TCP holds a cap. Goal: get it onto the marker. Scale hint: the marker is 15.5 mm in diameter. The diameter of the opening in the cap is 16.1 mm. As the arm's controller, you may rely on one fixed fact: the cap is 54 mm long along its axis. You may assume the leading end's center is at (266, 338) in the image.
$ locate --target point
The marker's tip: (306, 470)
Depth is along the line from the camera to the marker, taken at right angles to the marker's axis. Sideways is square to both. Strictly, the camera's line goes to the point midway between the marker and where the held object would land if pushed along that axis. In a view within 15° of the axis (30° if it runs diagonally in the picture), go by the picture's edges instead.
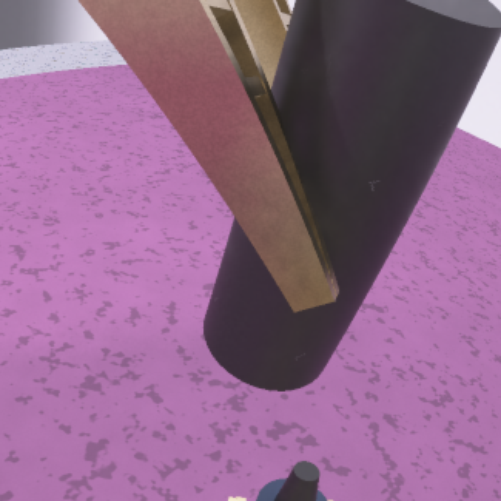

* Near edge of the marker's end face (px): (304, 480)
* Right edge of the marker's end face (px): (319, 474)
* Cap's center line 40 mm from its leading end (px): (365, 97)
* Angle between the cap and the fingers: 48 deg
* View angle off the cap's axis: 42 deg
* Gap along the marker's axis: 25.1 mm
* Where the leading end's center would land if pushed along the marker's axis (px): (239, 459)
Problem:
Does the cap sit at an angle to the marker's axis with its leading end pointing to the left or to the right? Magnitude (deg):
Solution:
Left, 9 deg
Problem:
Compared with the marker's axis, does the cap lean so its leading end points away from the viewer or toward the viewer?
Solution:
Away
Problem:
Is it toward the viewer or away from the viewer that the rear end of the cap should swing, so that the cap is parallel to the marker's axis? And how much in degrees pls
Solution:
Away, 14 deg
